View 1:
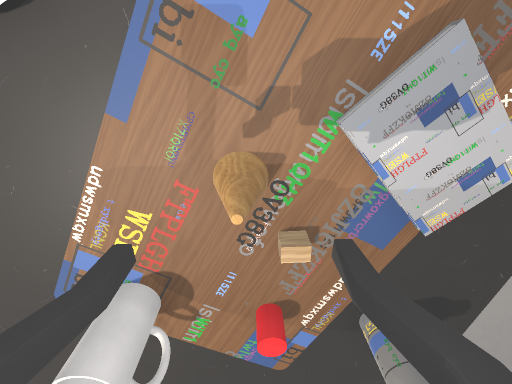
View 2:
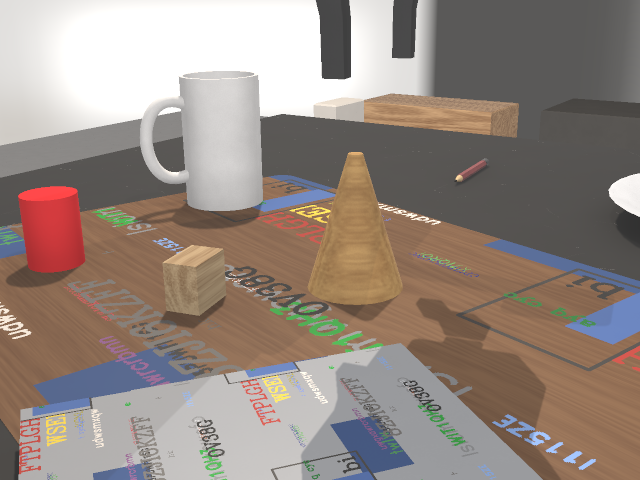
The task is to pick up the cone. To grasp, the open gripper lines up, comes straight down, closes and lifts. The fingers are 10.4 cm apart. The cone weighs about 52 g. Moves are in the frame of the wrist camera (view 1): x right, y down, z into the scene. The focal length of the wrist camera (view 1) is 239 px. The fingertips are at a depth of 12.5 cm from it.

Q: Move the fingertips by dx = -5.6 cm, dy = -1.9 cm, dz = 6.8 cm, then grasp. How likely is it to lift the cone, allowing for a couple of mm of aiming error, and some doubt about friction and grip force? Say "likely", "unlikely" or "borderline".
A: unlikely

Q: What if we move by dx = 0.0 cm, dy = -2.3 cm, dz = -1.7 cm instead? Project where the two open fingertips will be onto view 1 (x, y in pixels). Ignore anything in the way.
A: (114, 212) and (344, 207)

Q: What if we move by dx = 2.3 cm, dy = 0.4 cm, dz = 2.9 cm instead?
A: (193, 247) and (354, 243)

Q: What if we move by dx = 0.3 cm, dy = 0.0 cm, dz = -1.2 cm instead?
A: (127, 260) and (348, 254)

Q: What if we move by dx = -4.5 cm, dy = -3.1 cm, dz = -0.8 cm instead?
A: (33, 194) and (247, 190)
